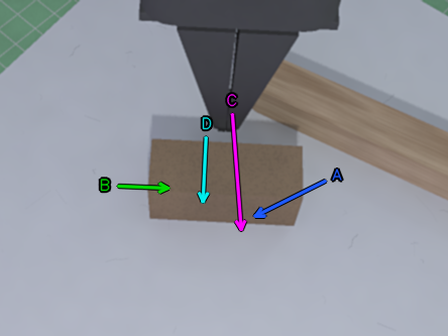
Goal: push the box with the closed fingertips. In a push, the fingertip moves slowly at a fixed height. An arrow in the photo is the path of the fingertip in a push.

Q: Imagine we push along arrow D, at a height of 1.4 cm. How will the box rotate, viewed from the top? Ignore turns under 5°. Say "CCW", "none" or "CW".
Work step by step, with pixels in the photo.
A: The push goes from (206, 137) to (202, 201).
In the photo, it goes mostly down.
The center of mass is at (224, 183). Projected to the push's height, it's at (223, 187).
The push's line passes left of the center of mass.
Pushing down, left of the center of mass, turns it counterclockwise.
Answer: CCW
